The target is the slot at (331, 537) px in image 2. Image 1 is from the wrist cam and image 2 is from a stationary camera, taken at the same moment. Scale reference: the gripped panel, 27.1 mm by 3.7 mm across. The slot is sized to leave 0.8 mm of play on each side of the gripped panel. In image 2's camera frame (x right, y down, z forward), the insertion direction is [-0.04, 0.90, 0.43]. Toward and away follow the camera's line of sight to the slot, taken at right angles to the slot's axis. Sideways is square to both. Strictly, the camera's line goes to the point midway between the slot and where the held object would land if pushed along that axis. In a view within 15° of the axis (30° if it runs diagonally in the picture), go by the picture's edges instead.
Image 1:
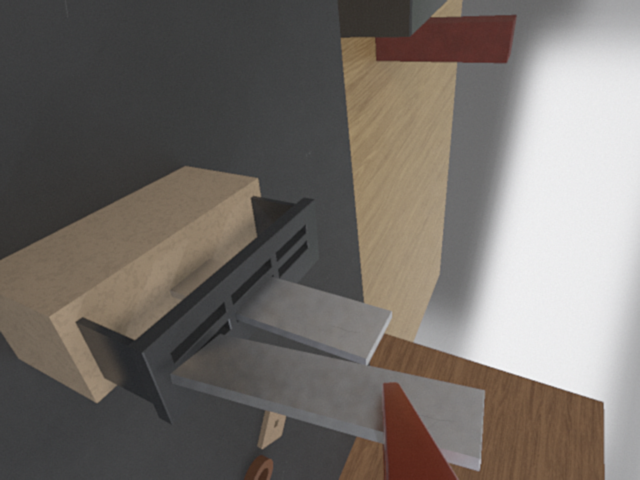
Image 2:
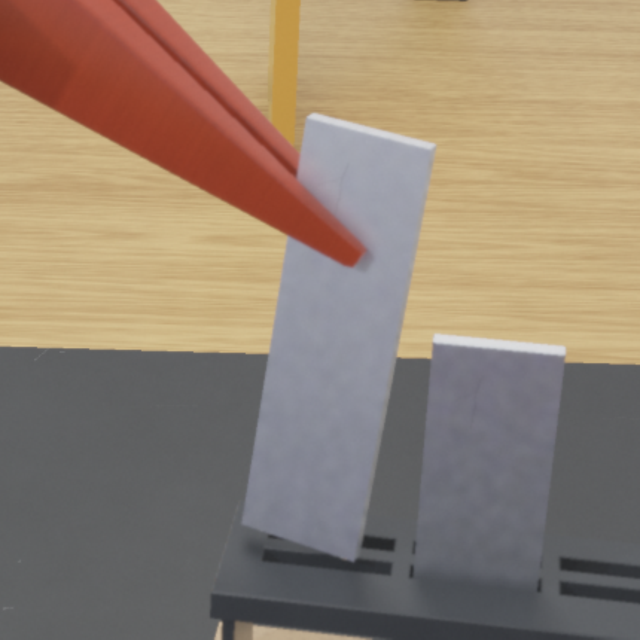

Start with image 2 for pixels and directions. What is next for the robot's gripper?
Tilt the gripped panel's tail end 6° left and 4° to the near side, pivoting on its tip. Turn it 14° counterclockwise, as seen from its tail end. Move the gripped panel 7 mm right and 5 mm to the far side. Then guide it straight in.
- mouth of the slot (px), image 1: [201, 331]
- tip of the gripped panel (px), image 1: [197, 356]
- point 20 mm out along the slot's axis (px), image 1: [244, 348]
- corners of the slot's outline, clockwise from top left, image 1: [170, 353], [224, 301], [227, 312], [174, 363]
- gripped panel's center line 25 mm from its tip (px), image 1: [256, 371]
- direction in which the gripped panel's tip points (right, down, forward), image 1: [-0.92, -0.09, 0.38]
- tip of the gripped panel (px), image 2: [300, 539]
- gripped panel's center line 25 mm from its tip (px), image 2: [317, 440]
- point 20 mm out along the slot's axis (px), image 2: [336, 461]
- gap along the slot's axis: 2 mm
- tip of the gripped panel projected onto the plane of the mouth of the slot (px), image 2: [299, 548]
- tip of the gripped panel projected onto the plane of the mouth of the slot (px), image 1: [192, 354]
